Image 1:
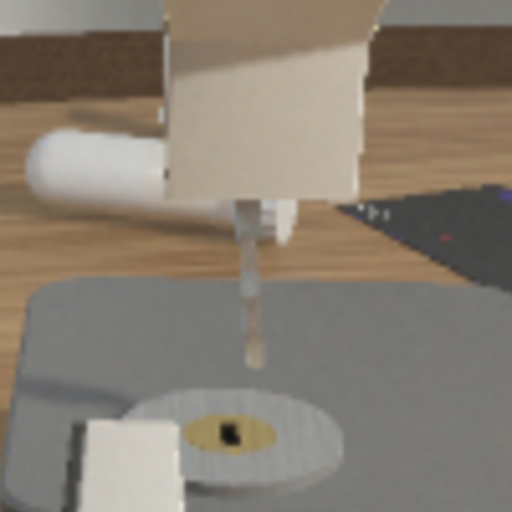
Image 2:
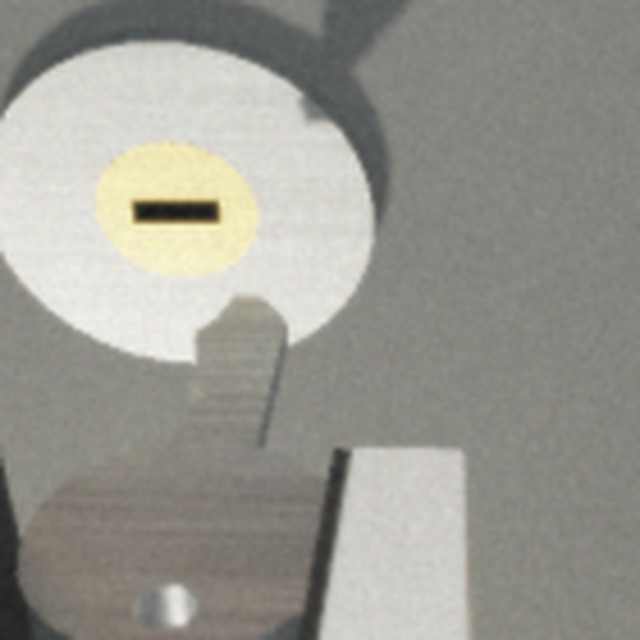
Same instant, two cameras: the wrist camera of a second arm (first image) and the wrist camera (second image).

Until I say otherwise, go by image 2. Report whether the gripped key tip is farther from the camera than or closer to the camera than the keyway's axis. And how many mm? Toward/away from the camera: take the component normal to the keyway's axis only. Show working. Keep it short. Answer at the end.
Image 2: leading end at (248, 307), keyway at (176, 210)
Image 1: leading end at (255, 364), keyway at (230, 433)
Let g be the gap along the axis, d the offset away from image 2's camera, and s the offset to the right in image 2
s ≈ 7.2 mm
In image 2 it looks 5.3 mm out along the axis: 0.62 g + 0.78 d - 0.03 s = 5.3
In image 1 it looks 9.4 mm out along the axis: 0.91 g - 0.11 d + 0.41 s = 9.4
Solving: g = 7.2 mm, d = 1.3 mm
=> 1.3 mm farther
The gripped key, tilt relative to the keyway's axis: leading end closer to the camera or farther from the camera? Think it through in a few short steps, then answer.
If it were straight, the gripped key would be seen about 40° from end-on
It's seen about 35° from end-on
Its back end leans 40 - 35 = 5° closer to the camera, so its leading end points farther from the camera
=> Farther
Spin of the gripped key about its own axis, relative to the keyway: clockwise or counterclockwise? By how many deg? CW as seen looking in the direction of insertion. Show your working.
Across its leading end, its midline runs from (235, 307) to (261, 307)
Matched to the keyway, that would run from (235, 307) to (261, 307)
So it's rolled about 0°
=> 0 degrees
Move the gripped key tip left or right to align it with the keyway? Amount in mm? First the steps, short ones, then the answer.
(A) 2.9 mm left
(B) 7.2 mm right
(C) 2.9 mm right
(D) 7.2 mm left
Leading end at (248, 307), keyway at (176, 210)
Gap along the axis ≈ 7.3 mm
Pushed straight in, it lands at (263, 247)
Its miss has a component of 93.9 px right
Scale that way ≈ 13.08 px/mm
Offset = 93.9 / 13.08 = 7.2 mm
=> D
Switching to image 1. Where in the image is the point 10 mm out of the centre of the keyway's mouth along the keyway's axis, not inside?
(232, 364)
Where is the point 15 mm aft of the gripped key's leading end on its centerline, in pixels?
(249, 259)
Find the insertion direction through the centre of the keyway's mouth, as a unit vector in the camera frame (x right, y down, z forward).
[-0.02, 0.90, 0.44]
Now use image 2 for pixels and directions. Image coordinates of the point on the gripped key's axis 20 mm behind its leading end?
(205, 473)
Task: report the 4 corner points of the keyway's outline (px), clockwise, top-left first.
(129, 197), (219, 198), (223, 224), (133, 223)
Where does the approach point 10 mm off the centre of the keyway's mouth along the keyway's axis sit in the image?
(151, 292)
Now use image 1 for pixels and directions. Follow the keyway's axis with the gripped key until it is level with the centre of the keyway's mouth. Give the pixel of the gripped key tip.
(252, 413)
